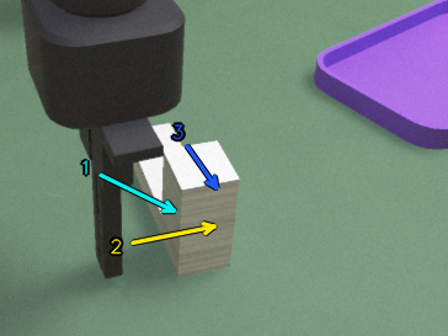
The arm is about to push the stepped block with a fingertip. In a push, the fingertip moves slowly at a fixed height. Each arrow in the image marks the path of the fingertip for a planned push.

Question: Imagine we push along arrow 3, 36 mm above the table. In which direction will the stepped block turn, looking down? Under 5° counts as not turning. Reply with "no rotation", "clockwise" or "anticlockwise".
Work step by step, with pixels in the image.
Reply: The push goes from [187, 146] to [216, 187].
In the image, it goes mostly down.
The center of mass is at [183, 194]. Projected to the push's height, it's at [184, 172].
The push's line passes right of the center of mass.
Pushing down, right of the center of mass, turns it clockwise.
Answer: clockwise
